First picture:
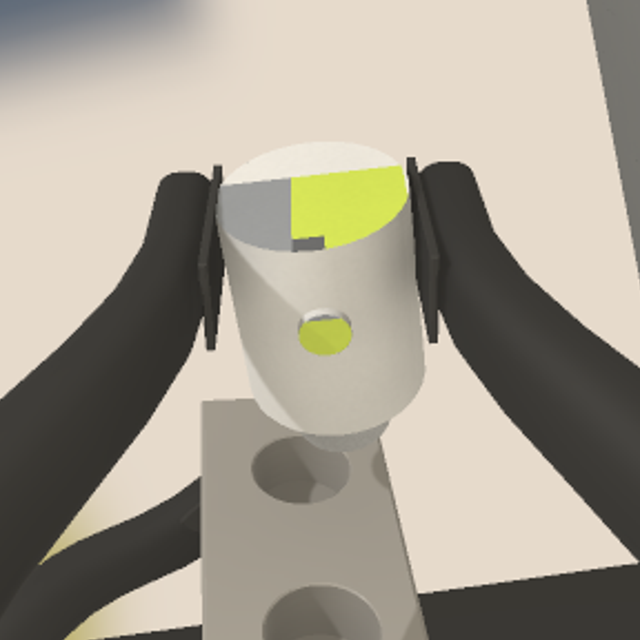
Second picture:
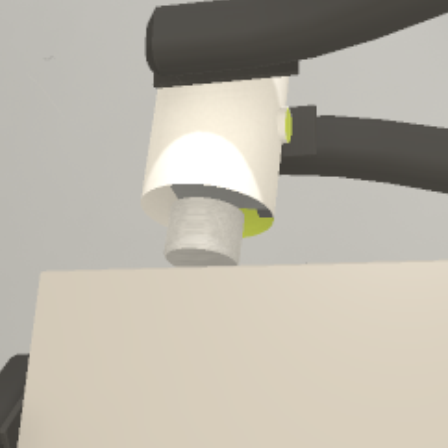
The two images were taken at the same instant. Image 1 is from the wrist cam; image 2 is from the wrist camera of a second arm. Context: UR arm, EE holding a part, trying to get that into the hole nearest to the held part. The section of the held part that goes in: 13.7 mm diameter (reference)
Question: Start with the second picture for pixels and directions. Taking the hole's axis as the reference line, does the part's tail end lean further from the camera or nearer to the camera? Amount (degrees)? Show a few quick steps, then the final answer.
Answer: Tip at (201, 261)
30 mm back along its center line: (220, 113)
If it were straight, that would be at (208, 125)
The difference has a component of 14.7 px nearer to the camera
At about 3.25 px/mm, that's 14.7 / 3.25 = 4.5 mm
Its tail end leans asin(4.5 / 30) = 9° that way, so its tip points further from the camera
Answer: 9 degrees nearer
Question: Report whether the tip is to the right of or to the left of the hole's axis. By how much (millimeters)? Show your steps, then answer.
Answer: Tip at (201, 261), hole at (172, 308)
Gap along the axis ≈ 11.9 mm
Pushed straight in, it lands at (198, 321)
Its miss has a component of 26.3 px to the right
Scale that way ≈ 5.83 px/mm
Offset = 26.3 / 5.83 = 4.5 mm
Answer: 4.5 mm right
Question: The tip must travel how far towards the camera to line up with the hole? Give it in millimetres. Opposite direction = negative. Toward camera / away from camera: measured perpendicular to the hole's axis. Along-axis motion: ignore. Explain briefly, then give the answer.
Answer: The second picture: tip at (201, 261), hole at (172, 308)
The first picture: tip at (343, 417), hole at (301, 467)
Let g be the gap along the axis, d the offset away from the second picture's camera, and s the offset to the right in the second picture
s ≈ 4.5 mm
In the second picture it looks 8.7 mm out along the axis: 0.91 g - 0.42 d + 0.01 s = 8.7
In the first picture it looks 6.1 mm across the axis (right is positive): 0.96 d + 0.28 s = 6.1
Solving: g = 11.8 mm, d = 5.0 mm
Answer: +5.0
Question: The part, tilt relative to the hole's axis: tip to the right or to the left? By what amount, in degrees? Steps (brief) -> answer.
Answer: Tip at (201, 261)
30 mm back along its center line: (220, 113)
If it were straight, that would be at (208, 125)
The difference has a component of 11.1 px to the right
At about 5.21 px/mm, that's 11.1 / 5.21 = 2.1 mm
Its tail end leans asin(2.1 / 30) = 4° that way, so its tip points to the left
Answer: 4 degrees left
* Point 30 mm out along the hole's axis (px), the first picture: (301, 300)
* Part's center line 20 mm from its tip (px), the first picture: (328, 311)
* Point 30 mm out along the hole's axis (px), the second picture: (182, 159)
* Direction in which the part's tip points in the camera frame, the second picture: [-0.10, 0.96, -0.26]
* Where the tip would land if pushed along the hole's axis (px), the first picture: (342, 481)
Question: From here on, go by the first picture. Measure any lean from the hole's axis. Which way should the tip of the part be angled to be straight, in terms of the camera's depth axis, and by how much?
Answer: Toward the camera, 7°
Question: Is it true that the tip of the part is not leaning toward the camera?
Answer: Yes
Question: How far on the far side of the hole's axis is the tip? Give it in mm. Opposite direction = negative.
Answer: -2.7
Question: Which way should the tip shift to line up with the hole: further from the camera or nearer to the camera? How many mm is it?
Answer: 2.7 mm further
